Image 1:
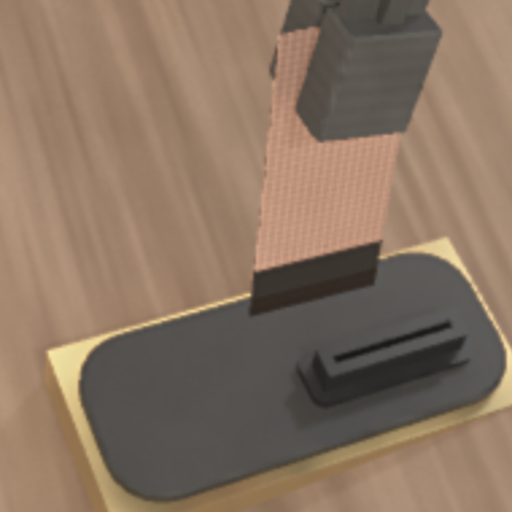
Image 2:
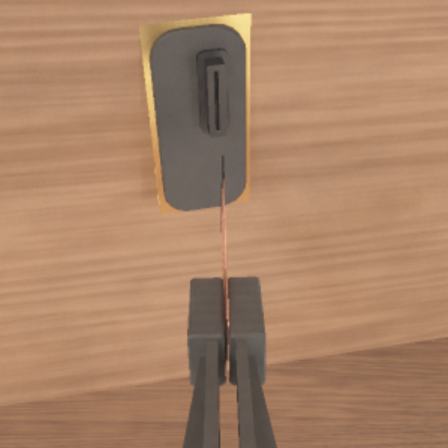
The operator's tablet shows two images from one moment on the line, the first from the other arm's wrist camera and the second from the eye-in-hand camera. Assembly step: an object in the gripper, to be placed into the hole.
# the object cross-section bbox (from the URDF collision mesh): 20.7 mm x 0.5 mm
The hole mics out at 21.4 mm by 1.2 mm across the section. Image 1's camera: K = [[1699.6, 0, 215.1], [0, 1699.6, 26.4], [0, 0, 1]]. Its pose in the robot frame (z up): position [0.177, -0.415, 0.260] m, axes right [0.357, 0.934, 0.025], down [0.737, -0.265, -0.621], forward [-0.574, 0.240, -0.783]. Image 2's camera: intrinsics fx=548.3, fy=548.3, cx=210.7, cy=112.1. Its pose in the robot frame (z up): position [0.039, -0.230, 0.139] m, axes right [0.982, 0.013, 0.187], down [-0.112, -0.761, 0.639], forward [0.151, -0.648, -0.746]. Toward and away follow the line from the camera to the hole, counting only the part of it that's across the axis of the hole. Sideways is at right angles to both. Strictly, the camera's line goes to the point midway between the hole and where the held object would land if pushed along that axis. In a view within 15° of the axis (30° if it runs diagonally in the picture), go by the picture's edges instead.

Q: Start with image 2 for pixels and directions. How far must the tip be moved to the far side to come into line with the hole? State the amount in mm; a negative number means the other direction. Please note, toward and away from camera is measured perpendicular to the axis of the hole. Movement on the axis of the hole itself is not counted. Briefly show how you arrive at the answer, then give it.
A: Image 2: tip at [222, 182], hole at [217, 102]
Image 1: tip at [312, 299], hole at [393, 340]
Let g be the gap along the axis, d the offset away from image 2's camera, and s the offset to the right in image 2
s ≈ -6.3 mm
In image 2 it looks 22.7 mm out along the axis: 0.56 g + 0.83 d + 0.03 s = 22.7
In image 1 it looks 0.7 mm out along the axis: 0.55 g - 0.72 d - 0.43 s = 0.7
Solving: g = 17.2 mm, d = 16.0 mm
Answer: -16.0

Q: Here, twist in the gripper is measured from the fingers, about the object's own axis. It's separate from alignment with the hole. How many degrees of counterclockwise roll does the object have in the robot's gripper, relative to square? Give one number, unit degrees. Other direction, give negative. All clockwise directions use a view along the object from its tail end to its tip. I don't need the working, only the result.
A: -2

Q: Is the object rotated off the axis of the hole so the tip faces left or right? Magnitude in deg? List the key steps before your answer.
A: Tip at [222, 182]
50 mm back along its center line: [226, 335]
If it were straight, that would be at [267, 329]
The difference has a component of 41.0 px left
At about 4.55 px/mm, that's 41.0 / 4.55 = 9.0 mm
Its tail end leans asin(9.0 / 50) = 10° that way, so its tip points right
Answer: right, 10°

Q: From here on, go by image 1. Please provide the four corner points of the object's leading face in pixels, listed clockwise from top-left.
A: [251, 314], [370, 283], [372, 285], [252, 316]

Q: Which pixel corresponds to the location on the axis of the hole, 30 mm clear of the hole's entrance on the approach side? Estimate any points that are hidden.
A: [436, 237]

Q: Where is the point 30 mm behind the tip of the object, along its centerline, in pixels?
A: [332, 157]

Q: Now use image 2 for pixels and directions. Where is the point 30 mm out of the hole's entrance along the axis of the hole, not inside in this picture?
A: [239, 163]

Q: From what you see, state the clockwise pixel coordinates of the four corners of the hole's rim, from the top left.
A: [214, 72], [218, 71], [220, 130], [216, 131]

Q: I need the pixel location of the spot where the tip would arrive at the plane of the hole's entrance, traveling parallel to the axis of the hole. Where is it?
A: [211, 148]

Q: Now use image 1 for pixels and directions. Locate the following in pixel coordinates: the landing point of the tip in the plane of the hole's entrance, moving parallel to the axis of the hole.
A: [293, 356]

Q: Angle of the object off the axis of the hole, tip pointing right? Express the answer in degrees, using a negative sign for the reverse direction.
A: 8
